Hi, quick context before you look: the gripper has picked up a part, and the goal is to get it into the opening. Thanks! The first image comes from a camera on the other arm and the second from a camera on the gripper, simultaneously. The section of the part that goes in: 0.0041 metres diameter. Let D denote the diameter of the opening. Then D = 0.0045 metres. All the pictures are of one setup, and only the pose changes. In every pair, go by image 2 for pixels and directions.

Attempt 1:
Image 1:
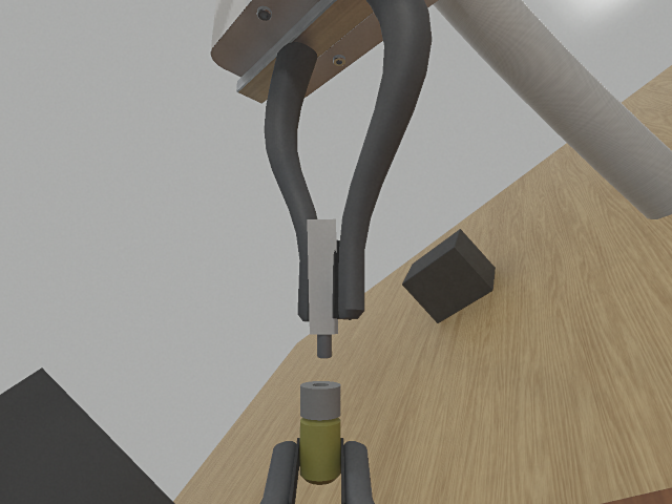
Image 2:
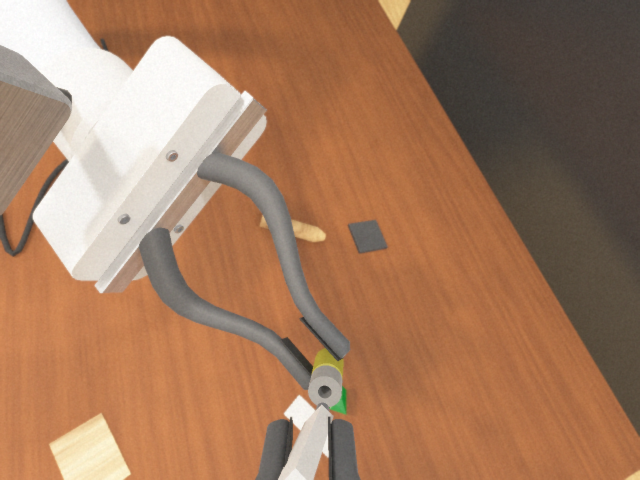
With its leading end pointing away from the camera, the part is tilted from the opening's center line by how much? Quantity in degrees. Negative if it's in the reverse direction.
5.7
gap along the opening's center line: 7.4 mm

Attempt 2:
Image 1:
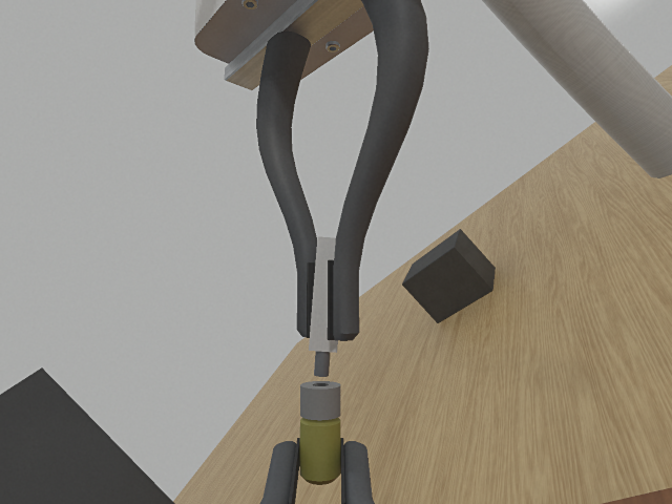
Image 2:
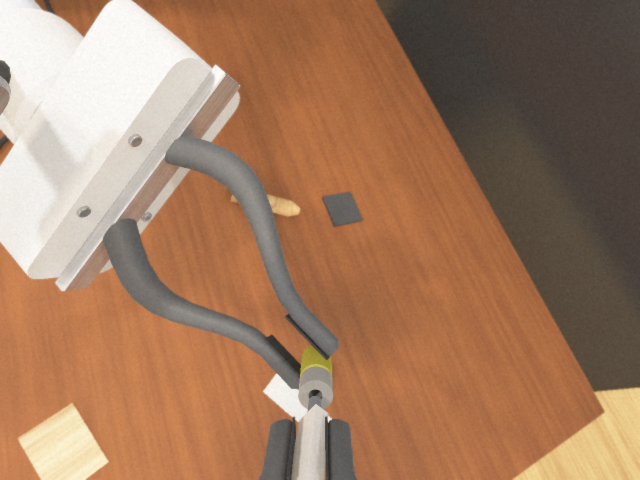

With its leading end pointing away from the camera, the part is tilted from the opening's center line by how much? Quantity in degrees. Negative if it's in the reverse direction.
-2.8
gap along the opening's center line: 2.5 mm
